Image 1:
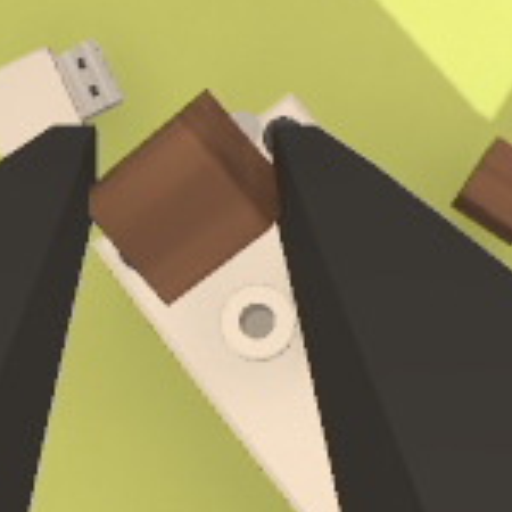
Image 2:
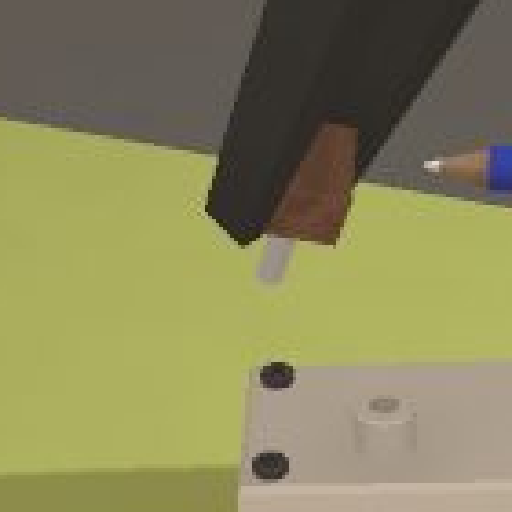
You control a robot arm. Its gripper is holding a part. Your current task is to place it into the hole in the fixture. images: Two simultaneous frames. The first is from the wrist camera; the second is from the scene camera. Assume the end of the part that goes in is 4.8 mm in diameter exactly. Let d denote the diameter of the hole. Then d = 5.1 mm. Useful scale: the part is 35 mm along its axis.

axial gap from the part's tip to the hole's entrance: 1.8 cm
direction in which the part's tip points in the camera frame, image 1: [0.26, -0.17, 0.95]
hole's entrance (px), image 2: (384, 404)
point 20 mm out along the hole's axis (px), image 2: (381, 305)
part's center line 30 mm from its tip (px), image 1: (182, 201)
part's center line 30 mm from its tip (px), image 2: (304, 173)

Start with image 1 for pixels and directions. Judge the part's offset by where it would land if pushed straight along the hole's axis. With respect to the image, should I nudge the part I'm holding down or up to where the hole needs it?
down

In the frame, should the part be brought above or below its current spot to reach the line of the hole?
Below

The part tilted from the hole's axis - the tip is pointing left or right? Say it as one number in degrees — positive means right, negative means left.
+10

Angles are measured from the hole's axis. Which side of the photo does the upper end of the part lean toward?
The left.
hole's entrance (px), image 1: (257, 321)
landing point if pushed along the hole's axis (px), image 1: (248, 157)
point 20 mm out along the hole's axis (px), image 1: (251, 311)
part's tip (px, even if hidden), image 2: (269, 275)
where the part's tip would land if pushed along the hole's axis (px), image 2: (275, 363)

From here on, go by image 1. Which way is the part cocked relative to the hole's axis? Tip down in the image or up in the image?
up

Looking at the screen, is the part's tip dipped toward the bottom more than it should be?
No
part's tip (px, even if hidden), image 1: (242, 128)
